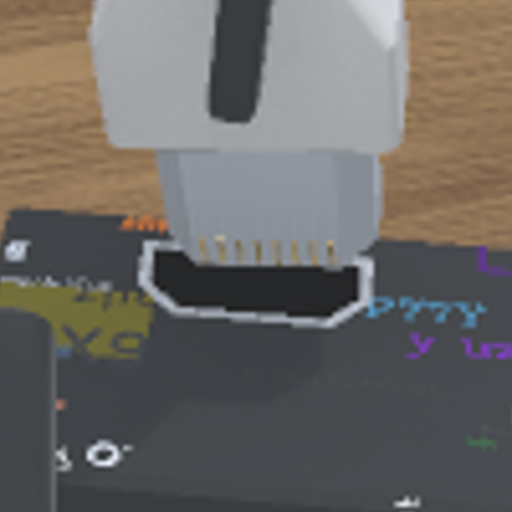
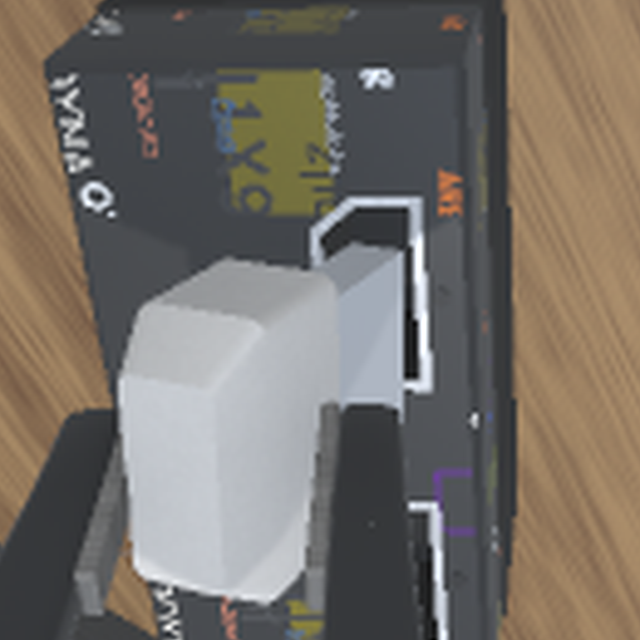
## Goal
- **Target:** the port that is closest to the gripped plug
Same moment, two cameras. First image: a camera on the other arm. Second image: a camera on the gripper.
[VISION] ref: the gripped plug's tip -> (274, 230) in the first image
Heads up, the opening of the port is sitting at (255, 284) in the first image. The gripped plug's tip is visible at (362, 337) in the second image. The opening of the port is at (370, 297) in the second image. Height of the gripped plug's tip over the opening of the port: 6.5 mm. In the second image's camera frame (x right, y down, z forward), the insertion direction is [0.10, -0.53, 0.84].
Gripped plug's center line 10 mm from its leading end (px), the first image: (265, 159)
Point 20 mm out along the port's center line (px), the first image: (268, 107)
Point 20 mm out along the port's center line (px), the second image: (340, 390)
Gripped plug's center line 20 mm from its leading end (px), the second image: (269, 411)
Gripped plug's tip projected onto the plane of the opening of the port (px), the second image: (371, 309)
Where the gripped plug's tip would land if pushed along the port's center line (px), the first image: (269, 286)

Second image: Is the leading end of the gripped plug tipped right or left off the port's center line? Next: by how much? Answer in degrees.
Right, 18 degrees

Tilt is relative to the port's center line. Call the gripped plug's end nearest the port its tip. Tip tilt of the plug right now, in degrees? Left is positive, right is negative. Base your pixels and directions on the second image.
-18°

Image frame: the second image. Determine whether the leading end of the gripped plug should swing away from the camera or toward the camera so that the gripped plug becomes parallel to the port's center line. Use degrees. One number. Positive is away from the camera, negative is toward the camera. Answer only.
-1

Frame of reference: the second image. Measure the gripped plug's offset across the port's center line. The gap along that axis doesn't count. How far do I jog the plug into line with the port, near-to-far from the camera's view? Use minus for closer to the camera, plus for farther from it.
-1.3 mm

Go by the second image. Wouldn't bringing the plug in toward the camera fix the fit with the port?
Yes
